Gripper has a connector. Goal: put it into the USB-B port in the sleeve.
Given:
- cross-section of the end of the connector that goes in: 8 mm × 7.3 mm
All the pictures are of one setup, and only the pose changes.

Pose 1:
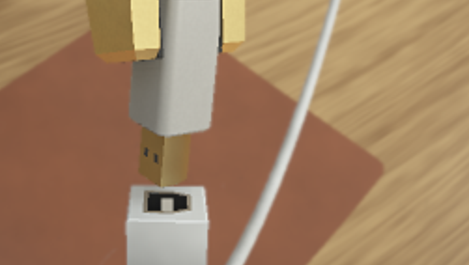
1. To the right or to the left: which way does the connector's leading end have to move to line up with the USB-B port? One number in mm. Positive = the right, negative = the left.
+0.8

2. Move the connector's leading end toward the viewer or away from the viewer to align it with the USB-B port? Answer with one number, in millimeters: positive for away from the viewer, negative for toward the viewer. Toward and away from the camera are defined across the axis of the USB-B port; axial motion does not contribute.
-4.7

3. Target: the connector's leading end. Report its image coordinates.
(164, 177)

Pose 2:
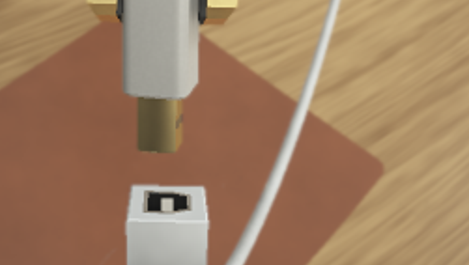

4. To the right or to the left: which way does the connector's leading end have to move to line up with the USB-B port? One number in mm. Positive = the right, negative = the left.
+1.5

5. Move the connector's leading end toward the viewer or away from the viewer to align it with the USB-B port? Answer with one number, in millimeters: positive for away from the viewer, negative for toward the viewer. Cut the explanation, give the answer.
-3.4

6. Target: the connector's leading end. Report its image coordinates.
(160, 146)

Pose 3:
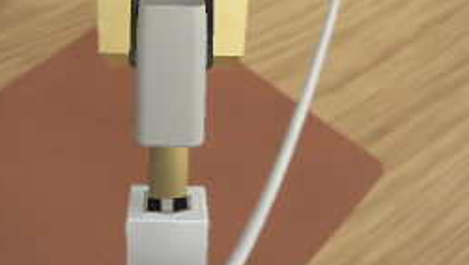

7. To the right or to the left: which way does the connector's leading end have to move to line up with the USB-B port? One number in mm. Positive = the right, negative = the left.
0.0

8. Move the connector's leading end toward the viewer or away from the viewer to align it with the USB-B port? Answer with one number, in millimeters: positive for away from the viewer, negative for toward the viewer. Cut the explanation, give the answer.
0.0

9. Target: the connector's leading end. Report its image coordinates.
(167, 190)

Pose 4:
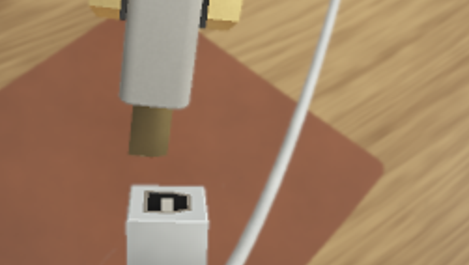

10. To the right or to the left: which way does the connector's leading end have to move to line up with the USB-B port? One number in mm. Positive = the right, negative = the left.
+3.9

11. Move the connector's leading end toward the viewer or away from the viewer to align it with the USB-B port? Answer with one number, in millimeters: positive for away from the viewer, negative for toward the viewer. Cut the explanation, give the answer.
-0.2

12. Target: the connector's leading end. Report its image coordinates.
(148, 147)

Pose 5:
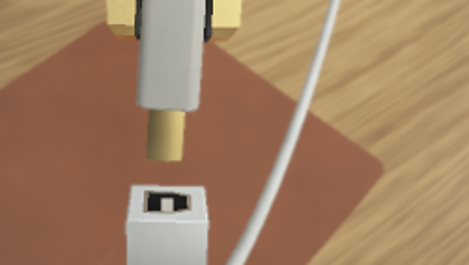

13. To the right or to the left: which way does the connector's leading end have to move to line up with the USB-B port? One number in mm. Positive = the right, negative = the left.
+0.8

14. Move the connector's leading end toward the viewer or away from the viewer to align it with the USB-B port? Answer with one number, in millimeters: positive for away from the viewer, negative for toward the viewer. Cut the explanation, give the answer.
-12.2

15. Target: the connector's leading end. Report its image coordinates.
(164, 155)

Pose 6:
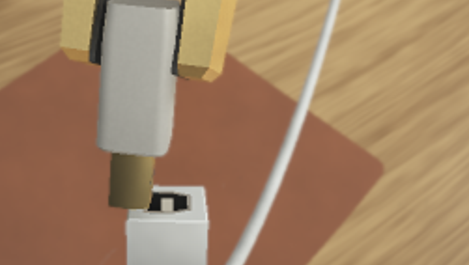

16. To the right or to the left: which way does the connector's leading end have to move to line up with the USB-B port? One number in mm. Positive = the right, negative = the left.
+7.0

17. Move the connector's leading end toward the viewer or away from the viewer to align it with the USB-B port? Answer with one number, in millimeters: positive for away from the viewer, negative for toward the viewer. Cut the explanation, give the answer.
+6.0

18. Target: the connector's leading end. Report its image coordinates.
(131, 200)

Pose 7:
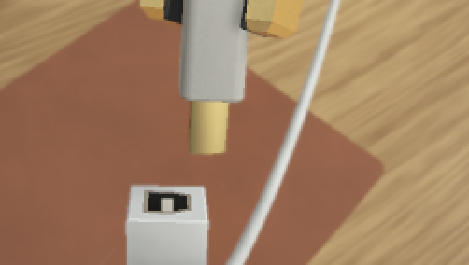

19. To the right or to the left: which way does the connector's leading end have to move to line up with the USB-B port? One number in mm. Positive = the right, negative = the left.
-7.4

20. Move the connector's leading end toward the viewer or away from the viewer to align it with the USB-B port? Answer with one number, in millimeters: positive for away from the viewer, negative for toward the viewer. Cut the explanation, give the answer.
-9.5

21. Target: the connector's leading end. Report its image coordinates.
(205, 148)

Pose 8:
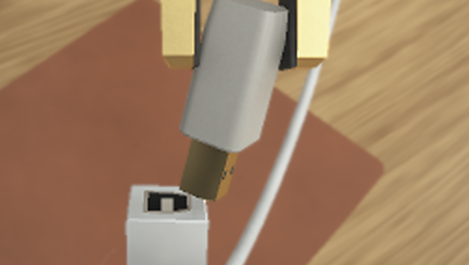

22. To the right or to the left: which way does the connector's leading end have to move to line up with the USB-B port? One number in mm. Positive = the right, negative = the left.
-7.1

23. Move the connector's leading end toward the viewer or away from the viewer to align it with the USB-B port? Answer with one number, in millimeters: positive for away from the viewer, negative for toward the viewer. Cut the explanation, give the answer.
+1.8

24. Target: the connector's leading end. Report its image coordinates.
(204, 191)
